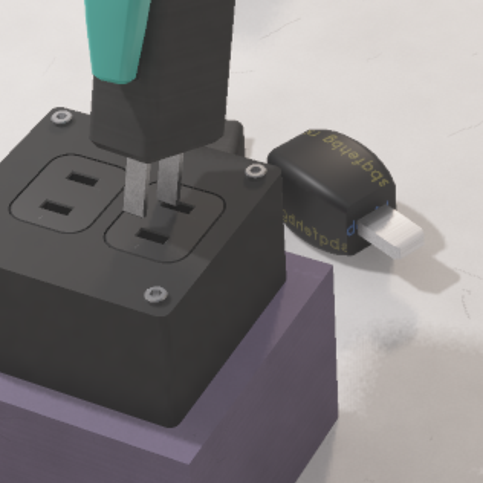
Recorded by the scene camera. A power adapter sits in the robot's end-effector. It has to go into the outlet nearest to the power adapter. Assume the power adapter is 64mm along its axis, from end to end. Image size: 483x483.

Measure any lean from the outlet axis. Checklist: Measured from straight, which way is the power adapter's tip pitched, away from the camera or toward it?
The tip is pitched 18° toward the camera.

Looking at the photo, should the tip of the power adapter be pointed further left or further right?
It should be pointed further right.

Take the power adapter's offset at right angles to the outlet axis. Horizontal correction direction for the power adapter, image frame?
right

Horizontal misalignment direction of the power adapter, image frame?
left

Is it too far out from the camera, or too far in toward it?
Too far out from the camera, 1.9 mm.

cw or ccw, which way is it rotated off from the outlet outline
cw

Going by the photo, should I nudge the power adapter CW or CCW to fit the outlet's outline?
Nudge it 11° CCW.

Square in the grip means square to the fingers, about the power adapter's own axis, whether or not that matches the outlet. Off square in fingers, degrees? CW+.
+11°

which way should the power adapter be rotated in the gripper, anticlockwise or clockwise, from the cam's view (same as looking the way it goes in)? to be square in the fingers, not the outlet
anticlockwise
